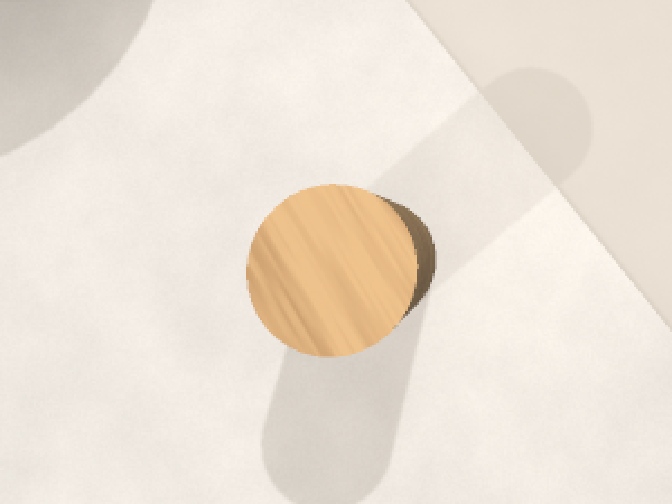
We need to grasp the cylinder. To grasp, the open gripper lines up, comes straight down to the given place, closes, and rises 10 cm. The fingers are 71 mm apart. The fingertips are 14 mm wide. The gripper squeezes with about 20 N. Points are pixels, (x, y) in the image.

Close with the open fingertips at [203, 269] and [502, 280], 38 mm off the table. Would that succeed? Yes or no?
Yes
